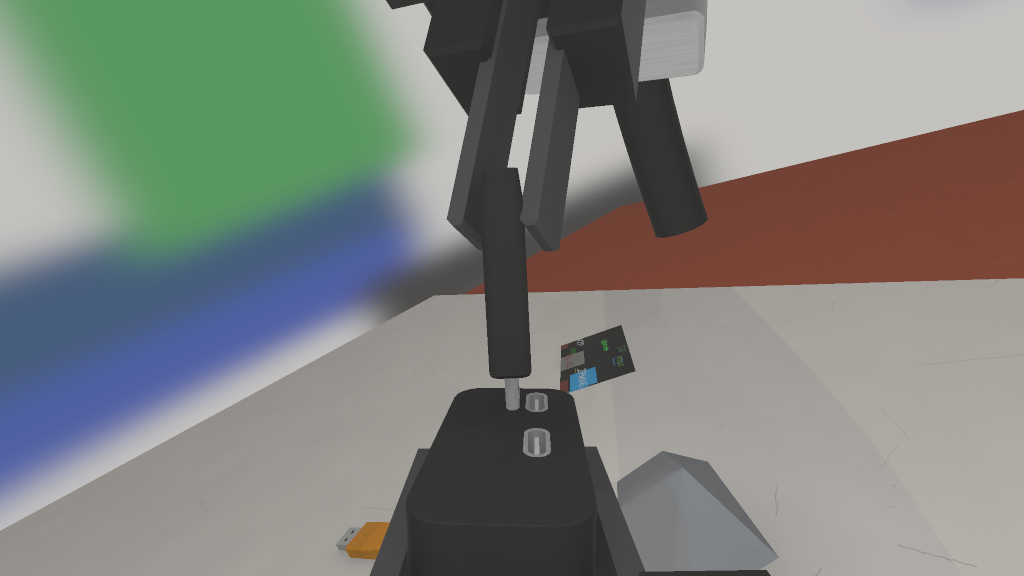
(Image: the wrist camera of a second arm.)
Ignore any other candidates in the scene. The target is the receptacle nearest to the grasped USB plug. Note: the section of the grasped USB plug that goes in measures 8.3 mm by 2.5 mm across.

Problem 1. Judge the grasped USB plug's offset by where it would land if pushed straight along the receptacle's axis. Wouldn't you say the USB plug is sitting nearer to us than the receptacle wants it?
Yes
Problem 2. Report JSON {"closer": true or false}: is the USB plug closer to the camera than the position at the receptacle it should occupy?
{"closer": true}
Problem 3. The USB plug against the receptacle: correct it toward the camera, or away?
away
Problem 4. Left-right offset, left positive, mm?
4.5 mm
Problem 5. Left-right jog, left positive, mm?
-4.5 mm
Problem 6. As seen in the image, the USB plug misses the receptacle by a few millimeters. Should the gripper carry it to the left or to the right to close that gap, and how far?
To the right, 4.5 mm
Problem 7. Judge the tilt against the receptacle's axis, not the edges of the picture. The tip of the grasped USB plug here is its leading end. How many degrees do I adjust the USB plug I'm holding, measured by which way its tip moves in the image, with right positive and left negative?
-3°
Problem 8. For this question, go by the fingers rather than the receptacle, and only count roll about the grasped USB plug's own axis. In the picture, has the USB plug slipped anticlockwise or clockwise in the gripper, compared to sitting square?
anticlockwise
